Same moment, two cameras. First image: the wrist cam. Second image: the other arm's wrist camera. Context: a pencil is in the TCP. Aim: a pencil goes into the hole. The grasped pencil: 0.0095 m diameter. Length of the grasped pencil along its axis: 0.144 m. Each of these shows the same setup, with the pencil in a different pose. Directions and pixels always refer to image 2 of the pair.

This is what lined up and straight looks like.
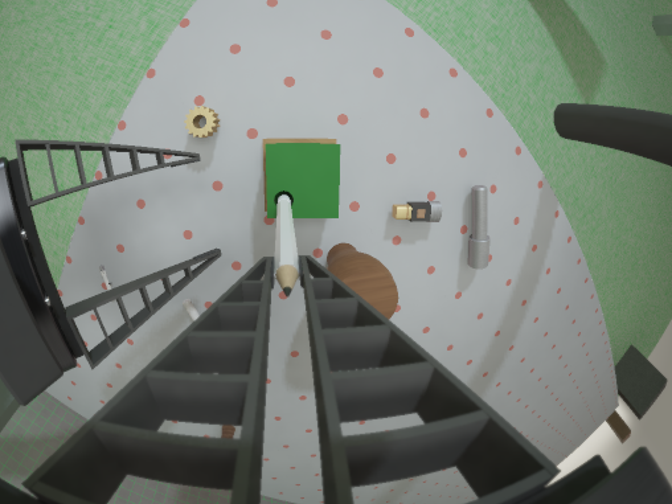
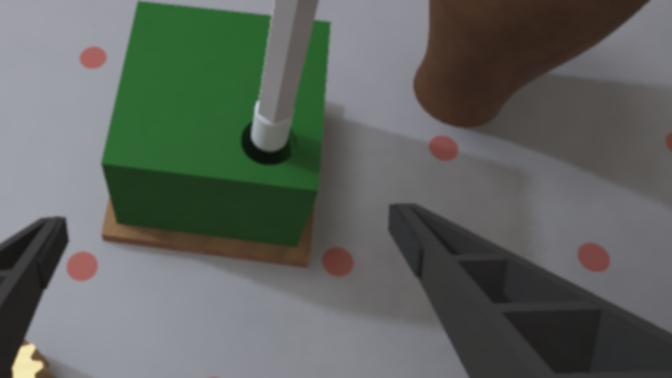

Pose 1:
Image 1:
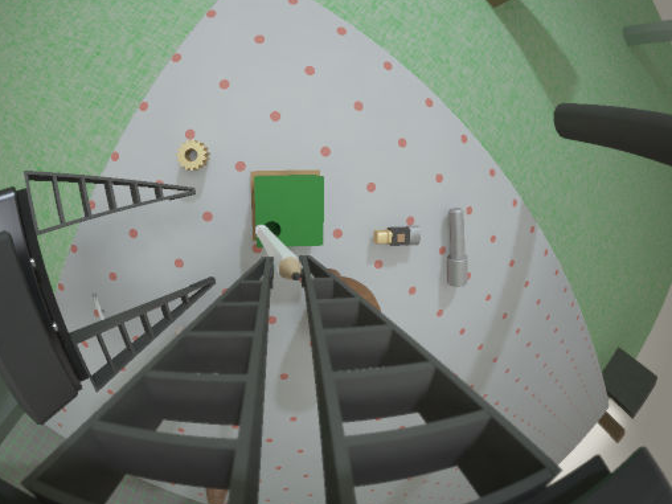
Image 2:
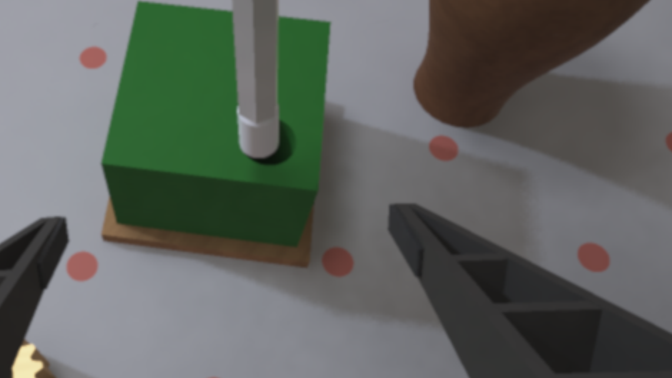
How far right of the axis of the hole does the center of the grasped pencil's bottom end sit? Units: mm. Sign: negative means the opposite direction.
-2.2

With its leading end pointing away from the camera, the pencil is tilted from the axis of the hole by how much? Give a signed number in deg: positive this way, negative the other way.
-4
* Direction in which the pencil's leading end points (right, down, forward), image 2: [0.10, 0.50, 0.86]

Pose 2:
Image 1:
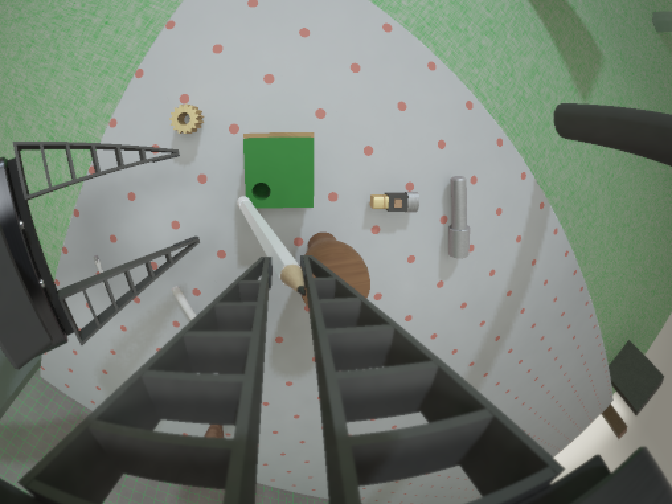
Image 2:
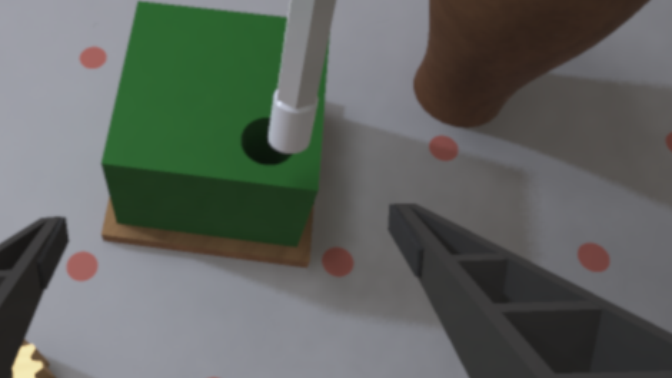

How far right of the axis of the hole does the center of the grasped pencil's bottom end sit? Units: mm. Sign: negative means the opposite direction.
+4.9

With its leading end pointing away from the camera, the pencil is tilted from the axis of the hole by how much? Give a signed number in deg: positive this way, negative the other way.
-14
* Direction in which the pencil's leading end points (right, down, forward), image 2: [-0.01, 0.63, 0.78]

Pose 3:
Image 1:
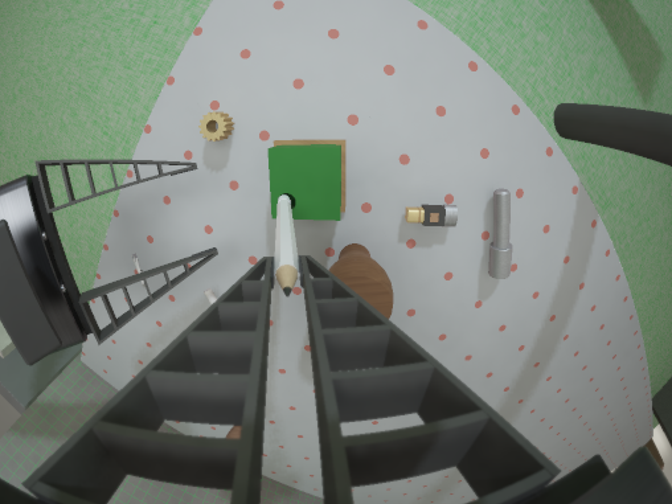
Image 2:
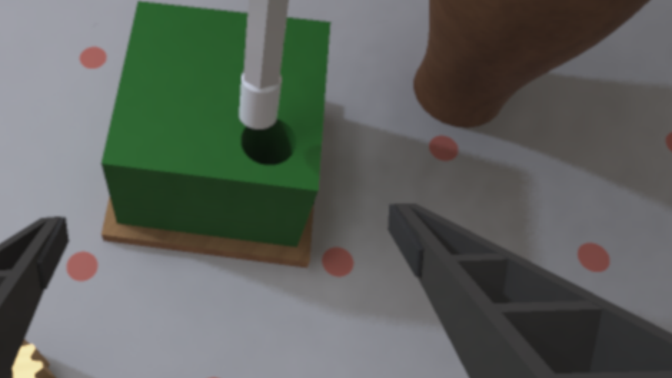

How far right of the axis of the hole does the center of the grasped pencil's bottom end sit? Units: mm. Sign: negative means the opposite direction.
-3.8

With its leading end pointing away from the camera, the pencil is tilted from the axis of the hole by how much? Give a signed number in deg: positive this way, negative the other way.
-11
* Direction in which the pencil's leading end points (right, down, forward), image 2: [0.01, 0.59, 0.81]

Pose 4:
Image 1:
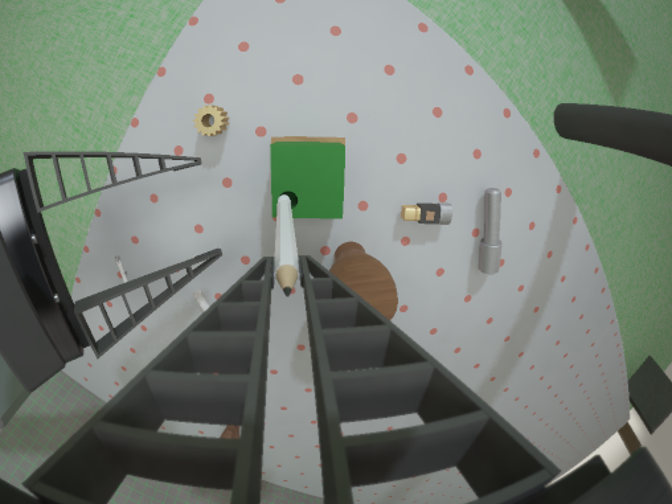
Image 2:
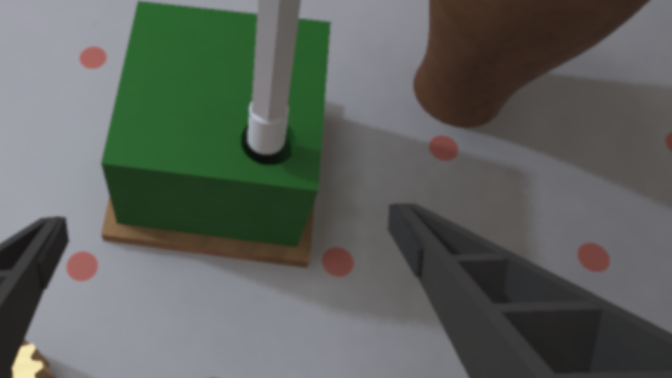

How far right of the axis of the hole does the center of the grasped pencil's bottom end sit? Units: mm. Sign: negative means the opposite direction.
-0.6

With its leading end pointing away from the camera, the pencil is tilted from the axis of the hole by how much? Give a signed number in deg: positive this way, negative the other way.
-5
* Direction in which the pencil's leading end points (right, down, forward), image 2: [0.04, 0.50, 0.86]
